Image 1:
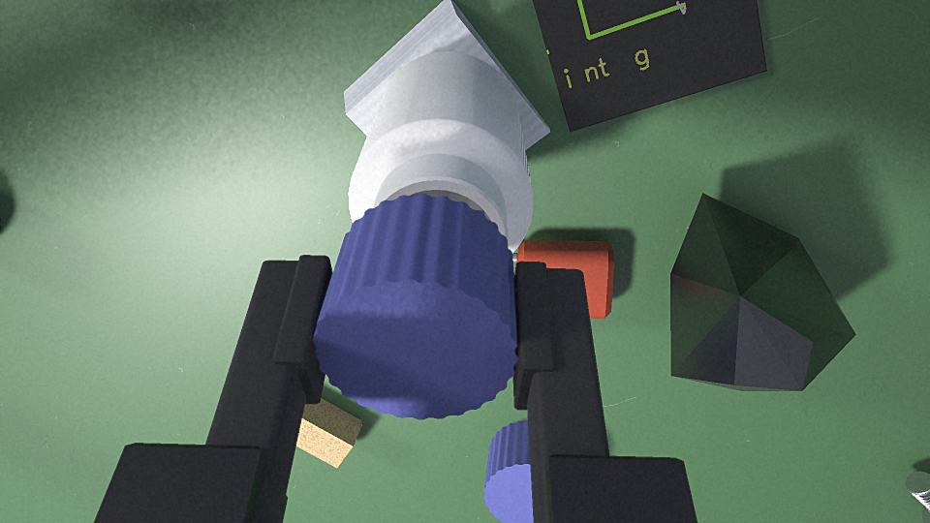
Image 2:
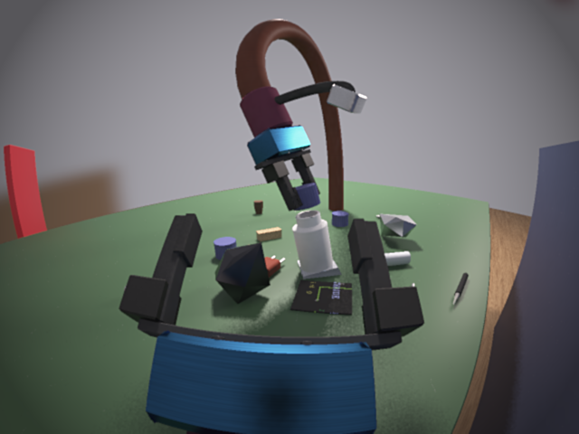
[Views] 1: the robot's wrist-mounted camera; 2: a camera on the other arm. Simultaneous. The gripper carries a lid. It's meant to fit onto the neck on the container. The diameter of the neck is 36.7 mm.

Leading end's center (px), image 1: [427, 266]
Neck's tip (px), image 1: [437, 241]
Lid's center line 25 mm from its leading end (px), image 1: [417, 342]
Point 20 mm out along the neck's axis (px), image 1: [433, 287]
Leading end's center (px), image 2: [306, 206]
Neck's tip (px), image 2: [307, 214]
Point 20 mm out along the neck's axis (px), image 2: [305, 201]
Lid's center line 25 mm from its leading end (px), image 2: [302, 189]
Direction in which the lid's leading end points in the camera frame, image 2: [0.26, 0.94, 0.23]
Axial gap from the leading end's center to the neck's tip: 11.9 mm
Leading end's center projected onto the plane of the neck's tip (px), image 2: [308, 213]
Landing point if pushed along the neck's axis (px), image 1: [430, 241]

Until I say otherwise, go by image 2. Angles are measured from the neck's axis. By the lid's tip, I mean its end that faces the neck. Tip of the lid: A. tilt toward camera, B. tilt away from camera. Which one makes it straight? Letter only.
B

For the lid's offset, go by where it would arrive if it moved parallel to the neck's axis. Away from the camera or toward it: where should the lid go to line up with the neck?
Toward it

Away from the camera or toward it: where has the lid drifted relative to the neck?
Away from it

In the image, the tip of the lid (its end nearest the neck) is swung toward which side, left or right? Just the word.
right

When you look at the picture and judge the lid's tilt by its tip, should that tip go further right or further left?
The tip should go further left.
